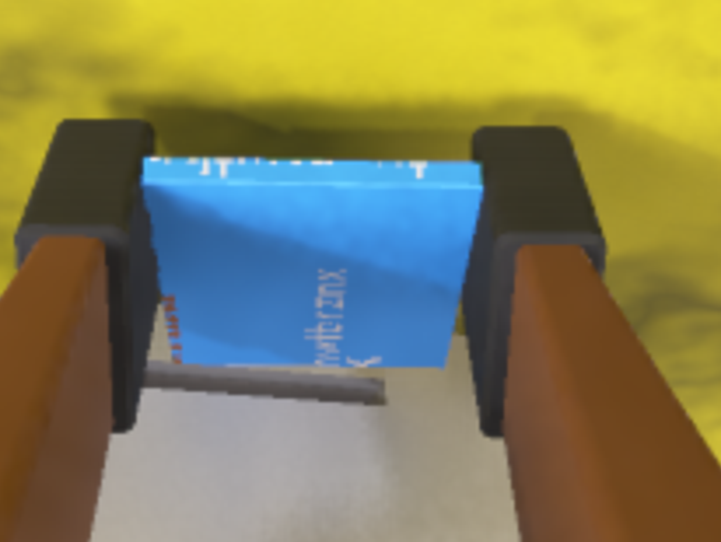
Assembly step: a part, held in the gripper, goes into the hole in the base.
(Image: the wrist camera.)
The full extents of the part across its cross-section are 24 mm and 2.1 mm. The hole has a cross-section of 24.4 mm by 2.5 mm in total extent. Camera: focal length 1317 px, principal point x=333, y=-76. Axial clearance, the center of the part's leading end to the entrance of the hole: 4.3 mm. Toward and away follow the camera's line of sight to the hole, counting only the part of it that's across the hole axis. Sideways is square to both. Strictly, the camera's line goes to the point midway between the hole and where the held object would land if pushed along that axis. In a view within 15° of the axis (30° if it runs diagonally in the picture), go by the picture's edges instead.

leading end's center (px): x=309, y=355
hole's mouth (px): x=255, y=382
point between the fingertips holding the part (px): x=312, y=215
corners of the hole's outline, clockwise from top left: x=120, y=357, x=385, y=379, x=386, y=406, x=118, y=385
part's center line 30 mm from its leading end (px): x=312, y=185
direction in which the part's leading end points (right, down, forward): [-0.02, 0.65, 0.76]
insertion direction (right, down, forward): [-0.24, 0.64, 0.73]
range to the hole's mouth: 12.6 cm
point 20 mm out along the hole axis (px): x=305, y=284
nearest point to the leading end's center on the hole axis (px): x=264, y=363
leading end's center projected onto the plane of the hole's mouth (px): x=298, y=374

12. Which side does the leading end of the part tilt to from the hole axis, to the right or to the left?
right

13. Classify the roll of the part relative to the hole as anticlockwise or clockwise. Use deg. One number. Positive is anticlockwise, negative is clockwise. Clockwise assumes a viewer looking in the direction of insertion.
-1.3

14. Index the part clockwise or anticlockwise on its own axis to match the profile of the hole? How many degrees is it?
anticlockwise, 1.3 degrees

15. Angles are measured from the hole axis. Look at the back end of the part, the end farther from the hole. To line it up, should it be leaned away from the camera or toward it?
Away

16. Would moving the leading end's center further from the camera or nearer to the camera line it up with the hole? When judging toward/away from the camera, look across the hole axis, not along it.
nearer

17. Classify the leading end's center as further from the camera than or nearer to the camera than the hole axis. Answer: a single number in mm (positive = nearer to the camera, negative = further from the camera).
-2.8
